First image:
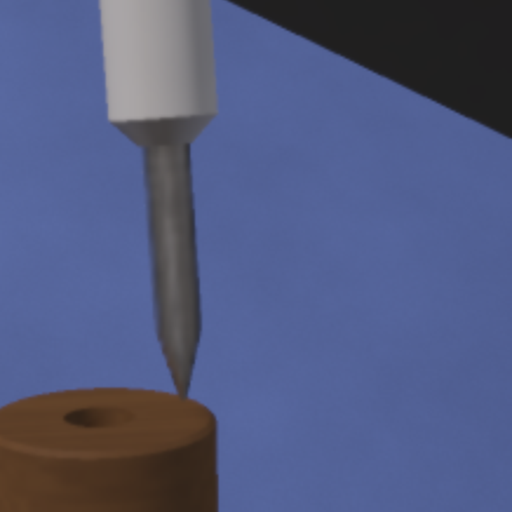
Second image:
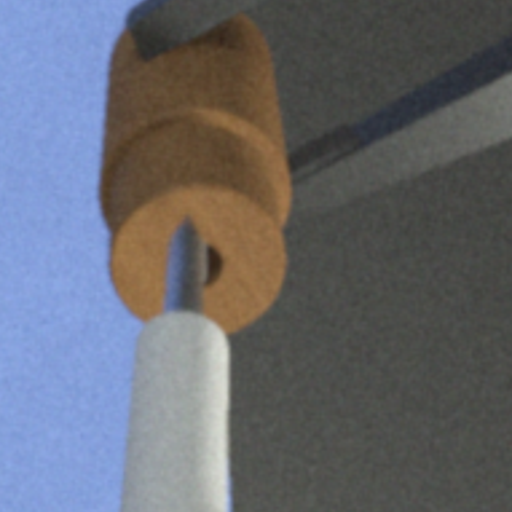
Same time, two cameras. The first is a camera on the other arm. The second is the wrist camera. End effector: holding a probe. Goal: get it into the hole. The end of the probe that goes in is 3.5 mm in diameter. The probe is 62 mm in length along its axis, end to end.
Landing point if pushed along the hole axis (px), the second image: [187, 206]
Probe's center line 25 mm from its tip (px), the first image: [158, 51]
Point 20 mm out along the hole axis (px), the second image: [200, 384]
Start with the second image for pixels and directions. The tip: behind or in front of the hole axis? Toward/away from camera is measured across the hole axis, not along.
In front
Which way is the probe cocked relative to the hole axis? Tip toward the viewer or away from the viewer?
Toward
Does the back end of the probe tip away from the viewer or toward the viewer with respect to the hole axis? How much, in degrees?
Away, 4°
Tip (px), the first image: [183, 399]
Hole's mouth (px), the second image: [196, 264]
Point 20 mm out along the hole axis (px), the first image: [91, 147]
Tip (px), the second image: [188, 215]
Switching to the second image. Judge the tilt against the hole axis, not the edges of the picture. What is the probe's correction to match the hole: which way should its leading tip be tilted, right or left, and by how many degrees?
Left, 2 degrees
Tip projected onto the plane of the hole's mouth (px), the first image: [183, 422]
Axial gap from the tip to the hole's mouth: 2 mm
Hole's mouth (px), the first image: [99, 417]
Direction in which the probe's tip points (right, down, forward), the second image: [0.06, -0.44, 0.90]
